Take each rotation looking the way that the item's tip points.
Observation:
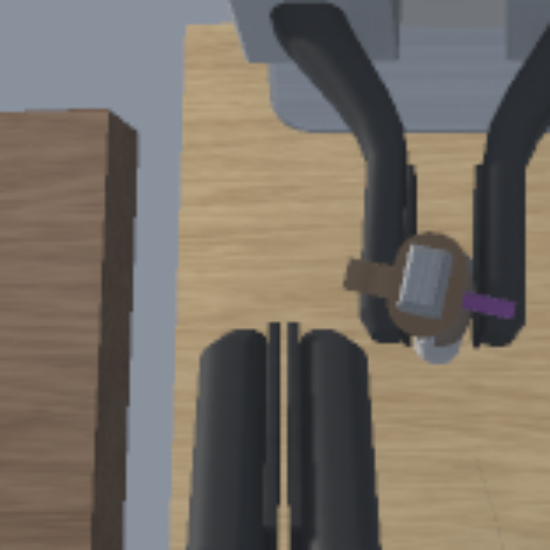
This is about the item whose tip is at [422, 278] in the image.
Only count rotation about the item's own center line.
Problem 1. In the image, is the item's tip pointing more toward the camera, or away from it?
Toward
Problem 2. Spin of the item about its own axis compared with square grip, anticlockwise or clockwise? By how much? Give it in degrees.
11° anticlockwise
